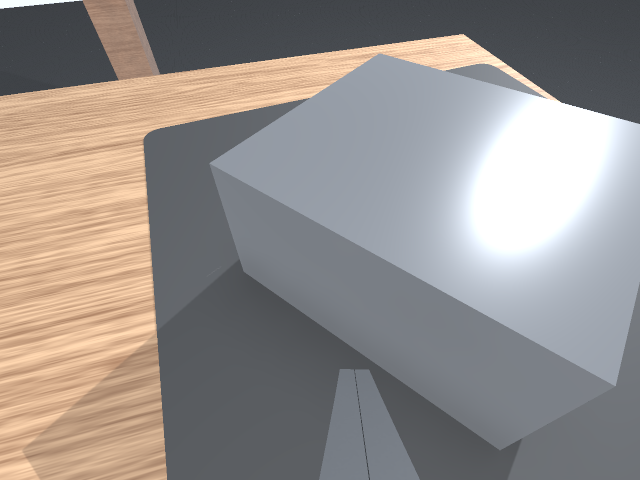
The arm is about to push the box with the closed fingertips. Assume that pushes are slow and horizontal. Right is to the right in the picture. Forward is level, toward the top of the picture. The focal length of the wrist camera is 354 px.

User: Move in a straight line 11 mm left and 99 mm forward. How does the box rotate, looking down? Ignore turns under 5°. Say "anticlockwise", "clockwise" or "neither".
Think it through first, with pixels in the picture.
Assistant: The push goes from [353, 390] to [318, 176].
In the picture, it goes mostly up.
The center of mass is at [427, 212]. Projected to the push's height, it's at [436, 183].
The push's line passes left of the center of mass.
Pushing up, left of the center of mass, turns it clockwise.
Answer: clockwise
